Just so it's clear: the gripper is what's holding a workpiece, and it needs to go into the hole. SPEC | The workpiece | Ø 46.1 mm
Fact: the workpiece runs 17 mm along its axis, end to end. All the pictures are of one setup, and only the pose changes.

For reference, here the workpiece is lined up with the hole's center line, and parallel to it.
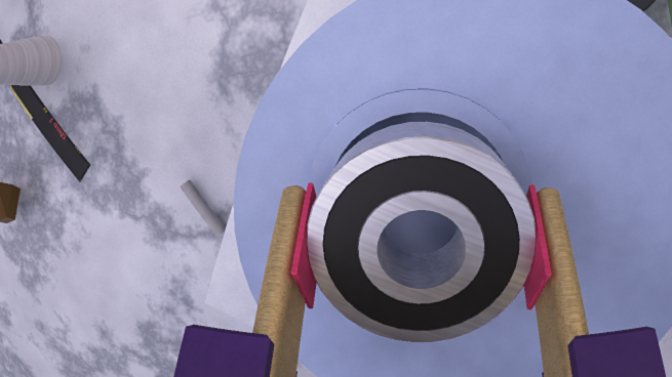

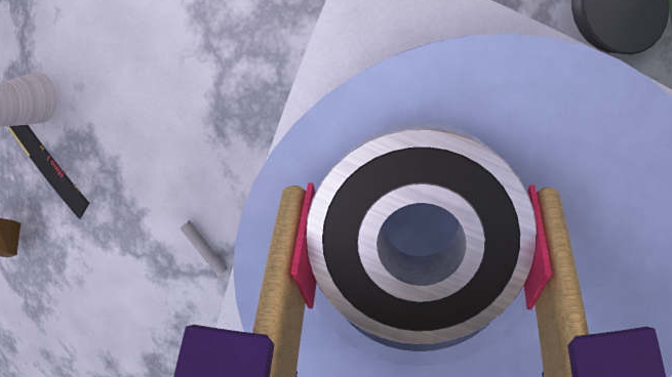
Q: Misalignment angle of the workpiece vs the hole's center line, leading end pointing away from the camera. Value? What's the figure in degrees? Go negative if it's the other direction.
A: 5

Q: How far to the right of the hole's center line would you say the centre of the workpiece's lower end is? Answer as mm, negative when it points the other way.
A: 0

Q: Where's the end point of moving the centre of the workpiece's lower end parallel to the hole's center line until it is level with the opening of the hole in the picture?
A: x=420, y=214

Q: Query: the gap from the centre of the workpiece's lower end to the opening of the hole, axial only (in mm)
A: 5

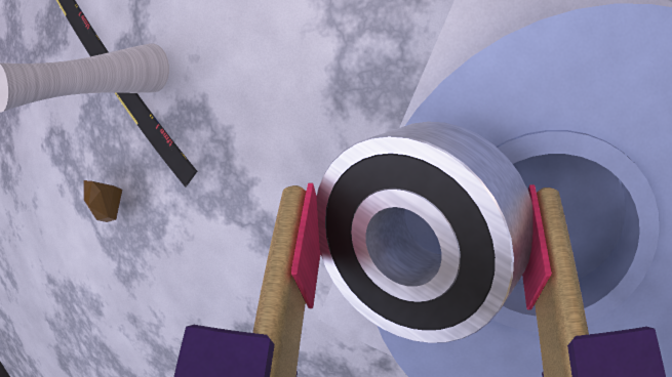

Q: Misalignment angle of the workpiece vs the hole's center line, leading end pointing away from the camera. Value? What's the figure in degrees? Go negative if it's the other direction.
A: -1

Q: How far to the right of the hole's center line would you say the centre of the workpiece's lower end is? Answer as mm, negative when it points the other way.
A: -28

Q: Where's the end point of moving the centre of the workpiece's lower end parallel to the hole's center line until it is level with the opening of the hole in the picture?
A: x=445, y=202

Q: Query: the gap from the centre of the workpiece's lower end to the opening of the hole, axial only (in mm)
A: 12

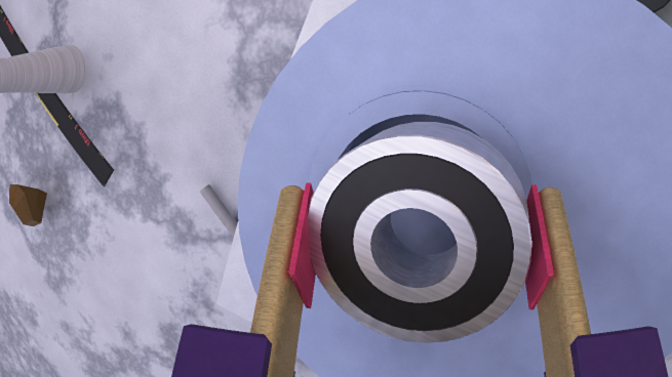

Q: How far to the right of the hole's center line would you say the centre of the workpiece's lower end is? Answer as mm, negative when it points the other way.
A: 3

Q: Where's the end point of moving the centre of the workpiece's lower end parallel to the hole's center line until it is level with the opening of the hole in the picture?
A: x=429, y=206

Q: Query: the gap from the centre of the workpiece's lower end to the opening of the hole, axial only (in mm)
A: 10

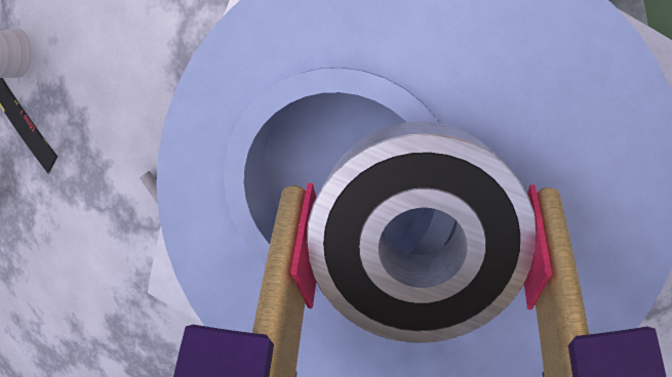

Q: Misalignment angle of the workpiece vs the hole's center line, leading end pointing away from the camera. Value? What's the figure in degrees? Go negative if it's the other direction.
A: 2

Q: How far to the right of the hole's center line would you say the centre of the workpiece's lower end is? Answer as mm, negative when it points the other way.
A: 20

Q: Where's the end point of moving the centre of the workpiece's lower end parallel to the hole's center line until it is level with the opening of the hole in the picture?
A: x=419, y=214

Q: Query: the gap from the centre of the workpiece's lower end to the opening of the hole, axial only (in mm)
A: 4

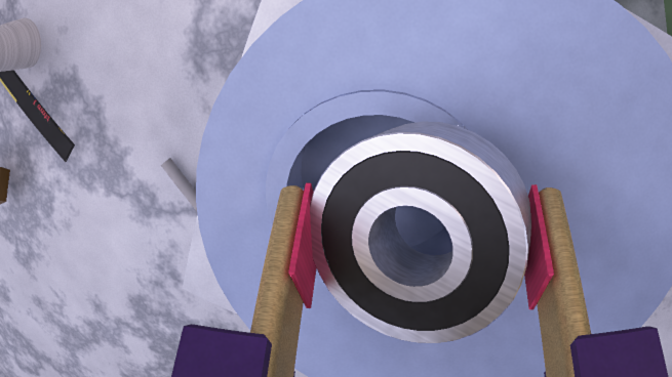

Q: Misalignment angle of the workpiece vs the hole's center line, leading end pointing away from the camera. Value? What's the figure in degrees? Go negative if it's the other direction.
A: 8

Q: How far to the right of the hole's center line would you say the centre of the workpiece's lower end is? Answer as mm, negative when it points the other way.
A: 13

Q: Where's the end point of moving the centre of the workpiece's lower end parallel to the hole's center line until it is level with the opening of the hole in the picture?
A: x=430, y=204

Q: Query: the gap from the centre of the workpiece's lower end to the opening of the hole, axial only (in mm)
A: 8

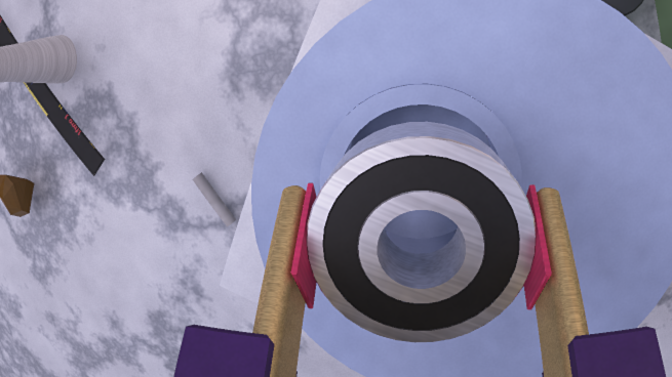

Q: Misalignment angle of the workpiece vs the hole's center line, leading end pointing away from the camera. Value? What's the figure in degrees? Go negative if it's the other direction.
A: 0

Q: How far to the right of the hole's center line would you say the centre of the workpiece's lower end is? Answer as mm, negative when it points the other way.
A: 0

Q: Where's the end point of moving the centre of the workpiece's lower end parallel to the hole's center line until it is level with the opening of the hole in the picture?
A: x=419, y=187

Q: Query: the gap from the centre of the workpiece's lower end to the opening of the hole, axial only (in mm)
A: 25

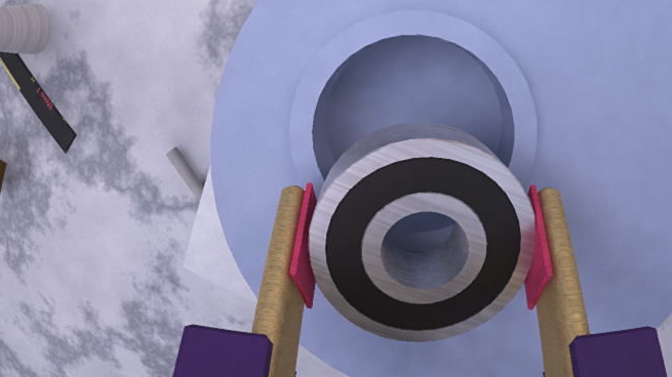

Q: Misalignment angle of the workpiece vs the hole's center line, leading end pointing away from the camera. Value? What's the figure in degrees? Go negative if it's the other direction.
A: -1

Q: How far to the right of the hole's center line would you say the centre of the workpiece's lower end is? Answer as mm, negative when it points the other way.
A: 1

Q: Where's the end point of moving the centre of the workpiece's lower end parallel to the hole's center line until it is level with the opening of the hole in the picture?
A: x=417, y=213

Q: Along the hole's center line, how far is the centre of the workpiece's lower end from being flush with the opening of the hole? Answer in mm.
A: Can't tell exactly when looking along the axis: probably 0 to 9 mm. A side view would settle it.
